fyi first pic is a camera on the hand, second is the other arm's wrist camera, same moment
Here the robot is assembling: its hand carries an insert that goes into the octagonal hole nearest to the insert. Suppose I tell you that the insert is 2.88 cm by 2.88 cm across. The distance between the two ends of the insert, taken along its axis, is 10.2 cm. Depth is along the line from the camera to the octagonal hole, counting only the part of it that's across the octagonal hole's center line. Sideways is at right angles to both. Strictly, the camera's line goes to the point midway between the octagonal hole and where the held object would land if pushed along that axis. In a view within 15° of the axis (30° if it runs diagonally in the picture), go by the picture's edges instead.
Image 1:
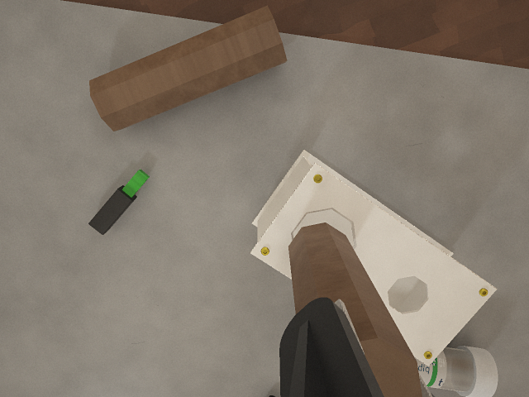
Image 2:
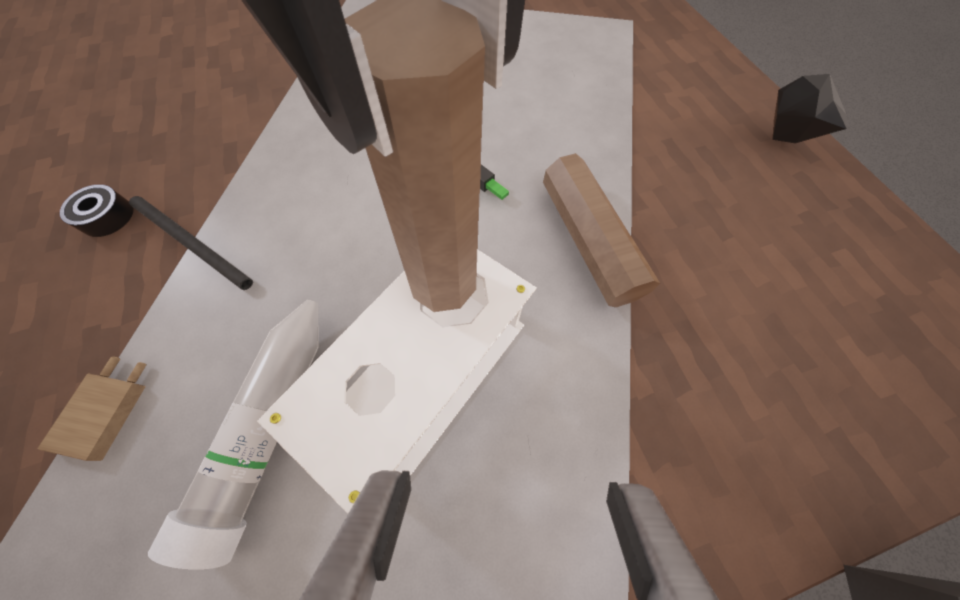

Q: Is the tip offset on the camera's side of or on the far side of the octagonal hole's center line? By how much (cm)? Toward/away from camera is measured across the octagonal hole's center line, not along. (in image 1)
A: far side, 0.3 cm
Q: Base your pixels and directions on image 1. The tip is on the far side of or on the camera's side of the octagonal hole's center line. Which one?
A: far side
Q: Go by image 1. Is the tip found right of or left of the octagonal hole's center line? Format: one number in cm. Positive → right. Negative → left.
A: -0.5
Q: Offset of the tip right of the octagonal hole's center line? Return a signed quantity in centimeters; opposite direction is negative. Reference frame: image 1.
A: -0.5
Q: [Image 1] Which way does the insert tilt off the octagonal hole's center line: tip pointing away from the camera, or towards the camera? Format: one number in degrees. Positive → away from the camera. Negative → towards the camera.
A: 2
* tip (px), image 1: (319, 251)
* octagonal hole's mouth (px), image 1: (324, 239)
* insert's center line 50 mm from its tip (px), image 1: (333, 298)
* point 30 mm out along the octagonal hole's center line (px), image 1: (334, 263)
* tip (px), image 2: (443, 282)
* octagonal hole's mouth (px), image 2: (453, 294)
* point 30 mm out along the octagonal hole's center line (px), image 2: (448, 261)
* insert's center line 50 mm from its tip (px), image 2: (433, 208)
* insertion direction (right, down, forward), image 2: [0.00, 0.42, 0.91]
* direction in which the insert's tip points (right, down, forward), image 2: [-0.02, 0.45, 0.89]
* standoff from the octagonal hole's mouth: 0.5 cm
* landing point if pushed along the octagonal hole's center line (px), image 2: (444, 287)
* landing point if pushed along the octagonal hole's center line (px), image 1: (317, 248)
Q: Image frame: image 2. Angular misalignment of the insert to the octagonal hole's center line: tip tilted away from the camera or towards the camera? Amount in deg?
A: towards, 1 deg
